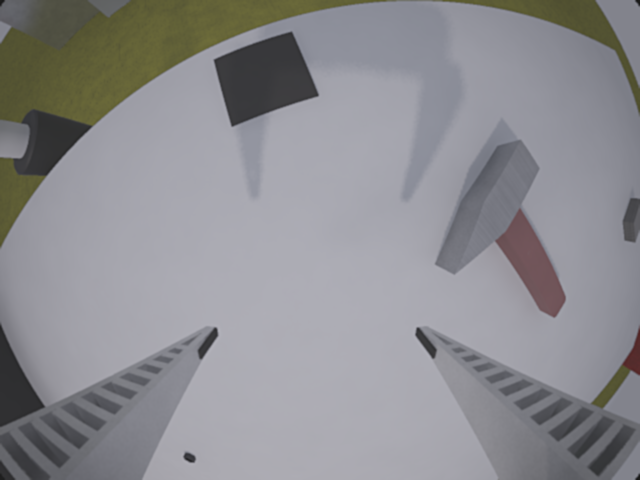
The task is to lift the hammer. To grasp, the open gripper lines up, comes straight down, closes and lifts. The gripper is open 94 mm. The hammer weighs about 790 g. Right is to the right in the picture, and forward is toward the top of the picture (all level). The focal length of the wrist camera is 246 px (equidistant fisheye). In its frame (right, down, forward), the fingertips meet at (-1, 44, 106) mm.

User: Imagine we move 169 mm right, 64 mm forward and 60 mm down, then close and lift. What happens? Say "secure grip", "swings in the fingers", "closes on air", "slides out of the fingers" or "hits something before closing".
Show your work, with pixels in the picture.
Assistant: Open fingertips: (477, 201) and (546, 209)
Their height above the table: 15 mm
Way in: a finger hits the hammer at (488, 204).
Answer: hits something before closing

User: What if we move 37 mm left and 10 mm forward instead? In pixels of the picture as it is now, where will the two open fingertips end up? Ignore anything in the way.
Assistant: (153, 306) and (341, 318)

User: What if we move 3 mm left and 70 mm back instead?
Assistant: (236, 424) and (390, 424)

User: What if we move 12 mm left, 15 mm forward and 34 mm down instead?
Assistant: (216, 280) and (376, 282)

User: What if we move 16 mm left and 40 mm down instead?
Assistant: (217, 299) and (367, 302)
